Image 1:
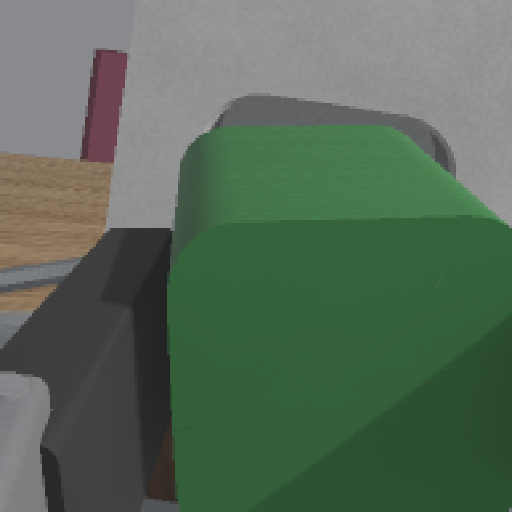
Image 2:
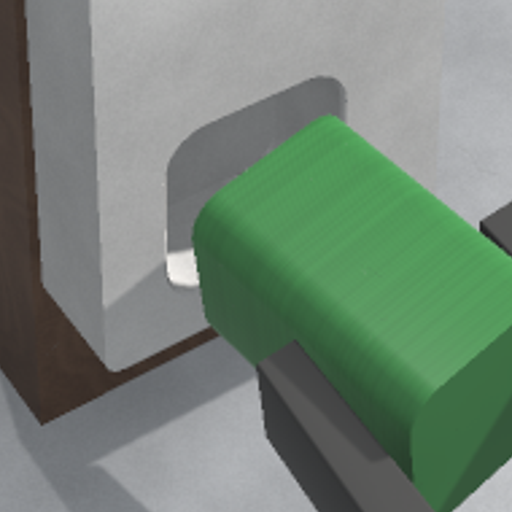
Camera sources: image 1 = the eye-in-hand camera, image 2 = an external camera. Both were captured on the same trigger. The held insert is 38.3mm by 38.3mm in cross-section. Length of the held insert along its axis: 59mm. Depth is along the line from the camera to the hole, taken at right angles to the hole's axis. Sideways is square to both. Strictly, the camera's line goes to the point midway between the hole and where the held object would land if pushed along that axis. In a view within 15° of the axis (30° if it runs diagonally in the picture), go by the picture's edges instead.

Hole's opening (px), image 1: (317, 231)
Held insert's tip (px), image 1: (301, 244)
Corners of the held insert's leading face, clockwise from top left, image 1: (178, 127), (422, 123), (417, 351), (184, 359)
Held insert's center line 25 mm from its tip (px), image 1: (319, 293)
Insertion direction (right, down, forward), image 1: [-0.01, -0.06, 1.00]
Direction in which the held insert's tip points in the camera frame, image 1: [-0.13, -0.12, 0.99]
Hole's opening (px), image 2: (257, 186)
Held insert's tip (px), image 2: (274, 221)
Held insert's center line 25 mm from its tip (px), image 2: (360, 296)
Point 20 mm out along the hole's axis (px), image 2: (314, 246)
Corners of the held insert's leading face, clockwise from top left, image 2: (187, 213), (339, 100), (352, 228), (208, 340)
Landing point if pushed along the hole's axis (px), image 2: (247, 192)
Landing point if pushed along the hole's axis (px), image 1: (303, 232)
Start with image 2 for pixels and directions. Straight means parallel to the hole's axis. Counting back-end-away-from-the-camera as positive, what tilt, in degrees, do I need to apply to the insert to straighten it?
-6 degrees
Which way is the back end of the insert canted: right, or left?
It's canted right.
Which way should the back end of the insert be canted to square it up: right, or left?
It should be canted left.
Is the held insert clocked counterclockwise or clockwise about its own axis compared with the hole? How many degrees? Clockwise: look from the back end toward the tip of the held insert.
9° counterclockwise
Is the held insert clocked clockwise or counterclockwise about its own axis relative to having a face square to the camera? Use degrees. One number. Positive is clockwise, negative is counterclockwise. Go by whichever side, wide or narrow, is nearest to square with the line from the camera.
25
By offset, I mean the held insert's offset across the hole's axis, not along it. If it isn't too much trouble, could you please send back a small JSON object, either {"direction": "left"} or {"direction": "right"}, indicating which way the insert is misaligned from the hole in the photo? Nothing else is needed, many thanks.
{"direction": "left"}
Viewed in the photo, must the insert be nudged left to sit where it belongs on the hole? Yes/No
No
